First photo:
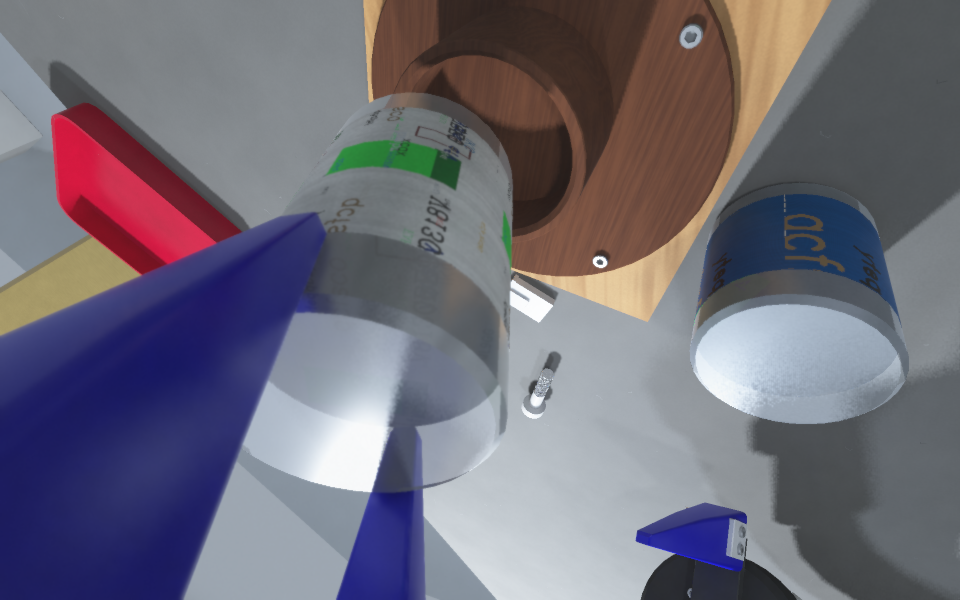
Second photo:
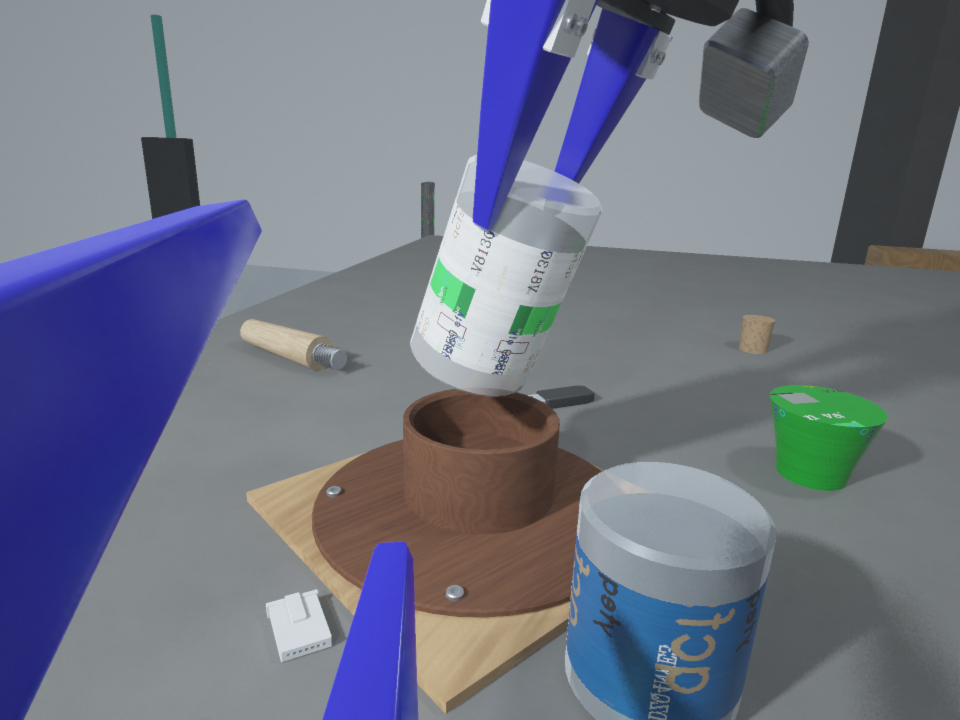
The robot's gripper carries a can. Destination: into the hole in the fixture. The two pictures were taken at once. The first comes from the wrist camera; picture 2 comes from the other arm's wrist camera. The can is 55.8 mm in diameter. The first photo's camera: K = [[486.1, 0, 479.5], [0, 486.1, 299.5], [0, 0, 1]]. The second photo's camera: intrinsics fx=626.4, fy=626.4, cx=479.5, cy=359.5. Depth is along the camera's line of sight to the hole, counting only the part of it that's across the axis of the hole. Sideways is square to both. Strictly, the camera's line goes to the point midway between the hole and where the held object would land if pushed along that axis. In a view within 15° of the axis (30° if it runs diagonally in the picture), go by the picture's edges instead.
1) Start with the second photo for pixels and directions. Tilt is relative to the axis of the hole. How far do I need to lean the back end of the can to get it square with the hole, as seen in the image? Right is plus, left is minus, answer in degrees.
-17°

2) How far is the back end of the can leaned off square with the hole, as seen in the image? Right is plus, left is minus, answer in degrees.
17°

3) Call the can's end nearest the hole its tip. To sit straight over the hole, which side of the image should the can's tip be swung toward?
Right

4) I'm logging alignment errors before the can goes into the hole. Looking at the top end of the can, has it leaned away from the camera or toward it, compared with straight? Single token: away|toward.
toward

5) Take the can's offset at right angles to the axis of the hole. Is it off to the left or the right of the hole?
left

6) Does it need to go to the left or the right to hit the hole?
right

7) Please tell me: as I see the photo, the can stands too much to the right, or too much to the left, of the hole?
Too much to the left

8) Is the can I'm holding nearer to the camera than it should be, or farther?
It's farther than it should be.

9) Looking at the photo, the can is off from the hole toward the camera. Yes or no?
No

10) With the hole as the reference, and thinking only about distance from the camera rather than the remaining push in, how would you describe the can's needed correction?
Closer to the camera
